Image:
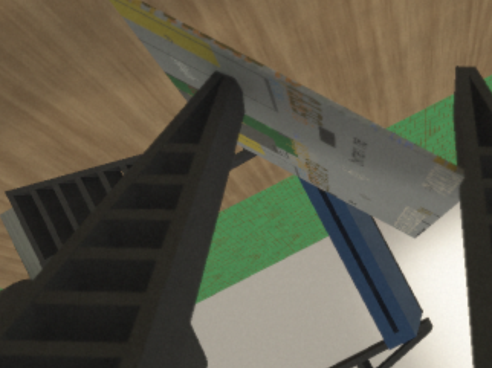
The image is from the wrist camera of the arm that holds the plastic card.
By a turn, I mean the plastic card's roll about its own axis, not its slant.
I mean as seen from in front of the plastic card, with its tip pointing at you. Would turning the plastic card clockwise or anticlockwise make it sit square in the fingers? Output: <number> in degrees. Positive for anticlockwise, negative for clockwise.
-27
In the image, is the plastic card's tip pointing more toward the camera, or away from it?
Away
